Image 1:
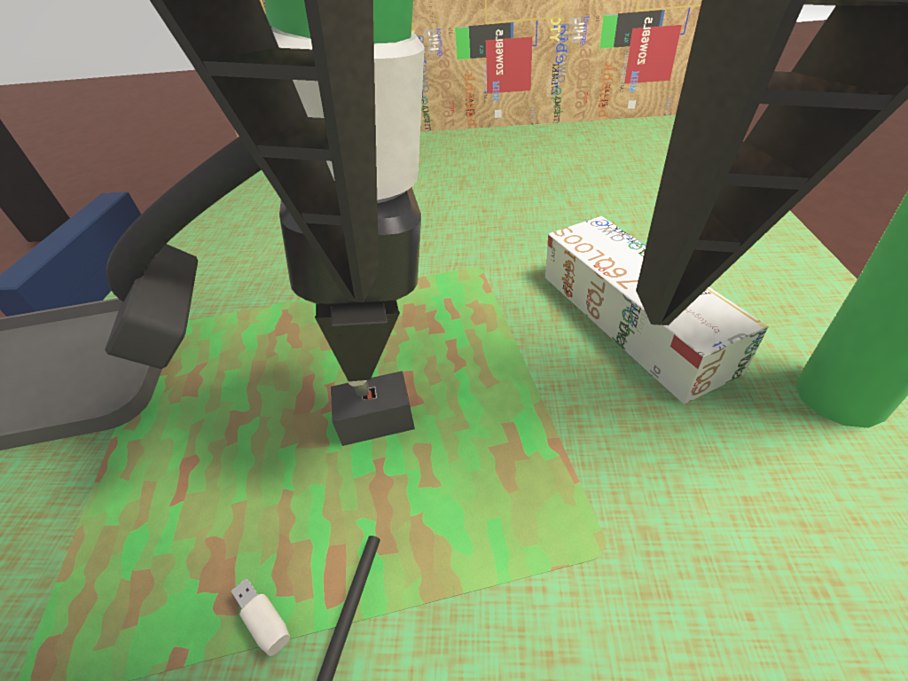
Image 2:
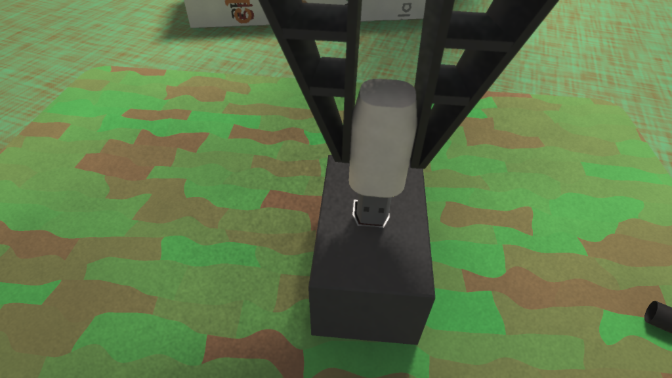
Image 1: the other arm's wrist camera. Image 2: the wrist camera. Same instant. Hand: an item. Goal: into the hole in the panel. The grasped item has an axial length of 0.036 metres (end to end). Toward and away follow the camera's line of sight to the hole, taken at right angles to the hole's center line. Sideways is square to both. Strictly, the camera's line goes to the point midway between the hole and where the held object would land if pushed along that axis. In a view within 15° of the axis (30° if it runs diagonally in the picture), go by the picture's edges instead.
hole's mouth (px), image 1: (368, 393)
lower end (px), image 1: (363, 391)
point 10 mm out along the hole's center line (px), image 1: (365, 383)
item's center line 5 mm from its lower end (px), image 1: (360, 386)
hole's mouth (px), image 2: (371, 213)
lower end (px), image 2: (372, 213)
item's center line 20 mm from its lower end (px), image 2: (379, 154)
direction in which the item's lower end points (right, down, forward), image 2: [-0.01, 0.67, 0.74]
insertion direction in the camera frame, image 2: [-0.02, 0.70, 0.71]
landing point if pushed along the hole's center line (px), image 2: (371, 222)
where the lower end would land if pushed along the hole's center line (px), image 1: (364, 395)

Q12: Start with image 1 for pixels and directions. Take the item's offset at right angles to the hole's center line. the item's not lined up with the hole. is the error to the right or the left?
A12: to the left

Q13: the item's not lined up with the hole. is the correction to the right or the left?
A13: to the right
